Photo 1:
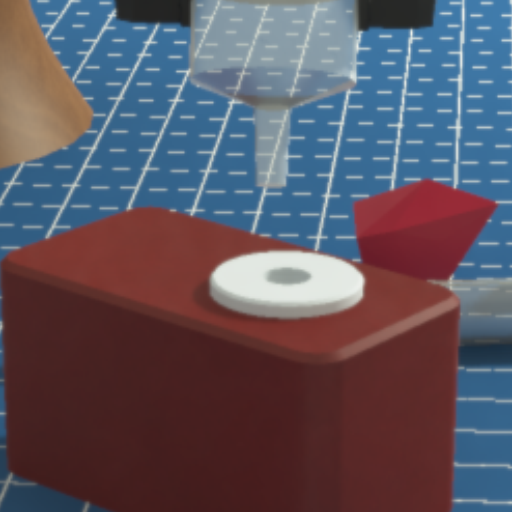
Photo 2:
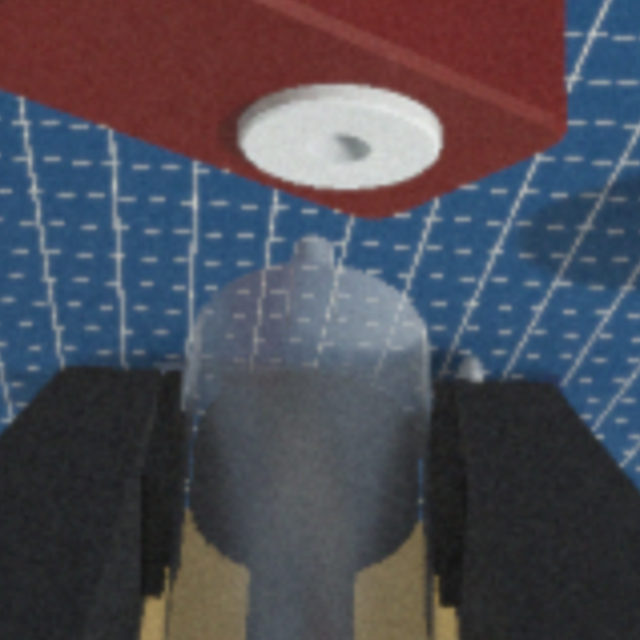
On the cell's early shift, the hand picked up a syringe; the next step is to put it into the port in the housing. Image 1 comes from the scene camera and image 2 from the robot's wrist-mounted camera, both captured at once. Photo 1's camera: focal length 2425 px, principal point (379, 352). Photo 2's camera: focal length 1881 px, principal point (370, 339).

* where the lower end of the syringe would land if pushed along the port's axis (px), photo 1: (270, 270)
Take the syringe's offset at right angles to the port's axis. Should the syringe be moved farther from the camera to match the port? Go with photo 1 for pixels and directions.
No
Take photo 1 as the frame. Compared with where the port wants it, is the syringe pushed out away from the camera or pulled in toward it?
Pushed out
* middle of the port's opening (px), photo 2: (339, 149)
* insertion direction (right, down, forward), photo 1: [-0.02, 0.93, 0.37]
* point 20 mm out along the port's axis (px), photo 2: (332, 360)
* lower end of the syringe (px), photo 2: (313, 250)
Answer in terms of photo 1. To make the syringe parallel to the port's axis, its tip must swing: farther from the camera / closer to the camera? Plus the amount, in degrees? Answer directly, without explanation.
farther, 26 deg
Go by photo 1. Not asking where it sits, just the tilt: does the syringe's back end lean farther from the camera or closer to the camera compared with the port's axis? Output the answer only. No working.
farther
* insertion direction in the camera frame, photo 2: [0.03, -0.94, 0.34]
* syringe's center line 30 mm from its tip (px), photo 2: (304, 516)
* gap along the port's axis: 10.6 mm
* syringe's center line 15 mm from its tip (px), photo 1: (273, 58)
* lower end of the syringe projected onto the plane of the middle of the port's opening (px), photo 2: (317, 139)
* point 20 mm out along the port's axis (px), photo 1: (288, 112)
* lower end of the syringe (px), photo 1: (271, 185)
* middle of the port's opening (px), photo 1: (286, 276)
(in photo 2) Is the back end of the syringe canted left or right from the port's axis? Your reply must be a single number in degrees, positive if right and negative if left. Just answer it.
0
